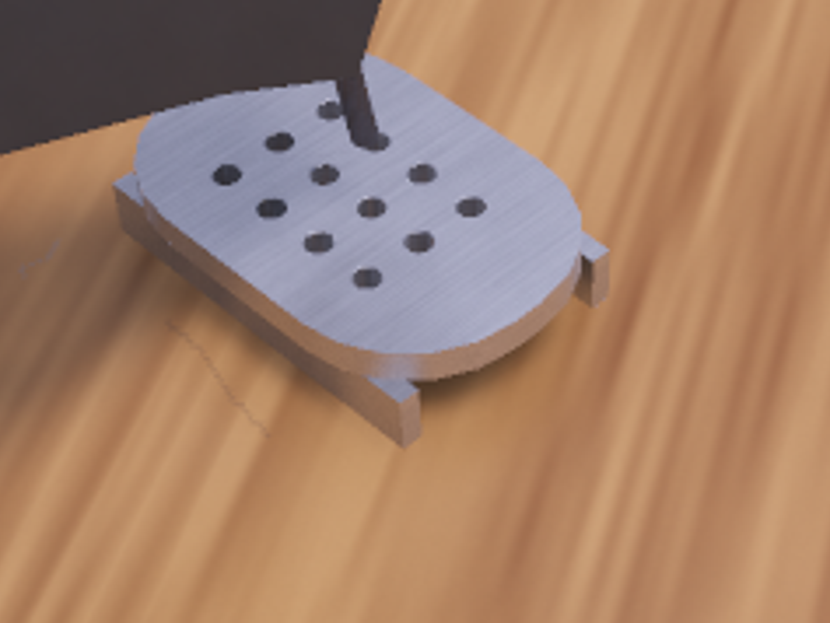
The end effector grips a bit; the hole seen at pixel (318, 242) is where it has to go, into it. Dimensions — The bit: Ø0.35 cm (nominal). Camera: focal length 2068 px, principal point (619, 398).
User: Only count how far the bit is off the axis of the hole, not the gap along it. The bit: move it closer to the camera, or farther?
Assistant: Closer

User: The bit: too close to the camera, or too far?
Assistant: Too far

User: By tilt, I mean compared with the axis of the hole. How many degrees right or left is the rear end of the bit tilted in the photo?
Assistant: 7° left.

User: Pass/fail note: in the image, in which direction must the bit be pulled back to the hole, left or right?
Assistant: Left
